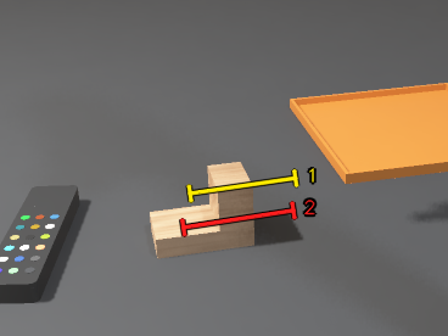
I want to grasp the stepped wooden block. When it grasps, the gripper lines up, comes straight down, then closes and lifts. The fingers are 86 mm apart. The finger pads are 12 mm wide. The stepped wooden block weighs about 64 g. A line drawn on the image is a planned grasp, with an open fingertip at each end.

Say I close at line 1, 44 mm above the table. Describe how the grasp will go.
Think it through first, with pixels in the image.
Open fingertips: (190, 193) and (295, 178)
Way in: clear.
The fingers overlap it by 8 mm from their tips.
Width at the pads: 27 mm
Once gripped, the pads press on it head-on.
Weight: about 64 g
Center of mass: (213, 214), 15 mm horizontally from the middle of where it's gripped
The pads can hold that.
Answer: It's held firmly, and lifts cleanly.
